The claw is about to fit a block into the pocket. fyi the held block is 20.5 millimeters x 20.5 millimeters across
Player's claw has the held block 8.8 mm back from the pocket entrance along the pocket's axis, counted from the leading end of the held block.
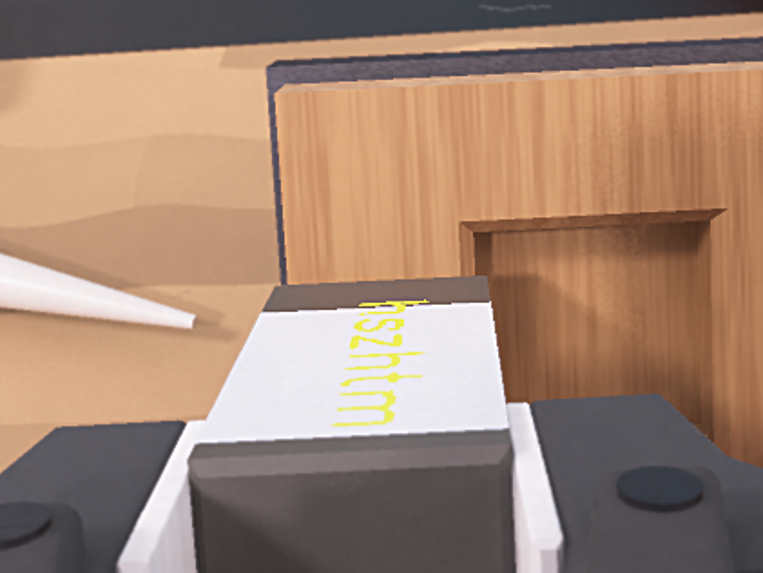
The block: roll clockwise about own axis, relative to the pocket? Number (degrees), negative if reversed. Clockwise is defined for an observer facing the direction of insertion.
0
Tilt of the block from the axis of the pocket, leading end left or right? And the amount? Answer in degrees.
right, 1°
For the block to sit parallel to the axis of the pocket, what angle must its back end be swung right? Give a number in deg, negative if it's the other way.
1
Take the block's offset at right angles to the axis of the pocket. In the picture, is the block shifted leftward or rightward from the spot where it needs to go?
It's shifted leftward.
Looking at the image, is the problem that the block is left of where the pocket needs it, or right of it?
It's left of it.
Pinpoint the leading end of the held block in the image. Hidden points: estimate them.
(387, 378)
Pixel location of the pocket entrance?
(597, 345)
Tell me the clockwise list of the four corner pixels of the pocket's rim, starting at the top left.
(473, 235), (714, 223), (717, 452), (484, 464)
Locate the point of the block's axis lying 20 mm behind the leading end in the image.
(375, 465)
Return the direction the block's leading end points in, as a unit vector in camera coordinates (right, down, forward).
[-0.01, -0.15, 0.99]
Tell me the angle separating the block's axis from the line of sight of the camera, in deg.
21°
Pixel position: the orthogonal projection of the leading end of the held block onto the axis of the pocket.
(610, 374)
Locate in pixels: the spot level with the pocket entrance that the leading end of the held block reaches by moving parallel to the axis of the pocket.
(389, 349)
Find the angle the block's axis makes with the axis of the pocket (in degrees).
1°
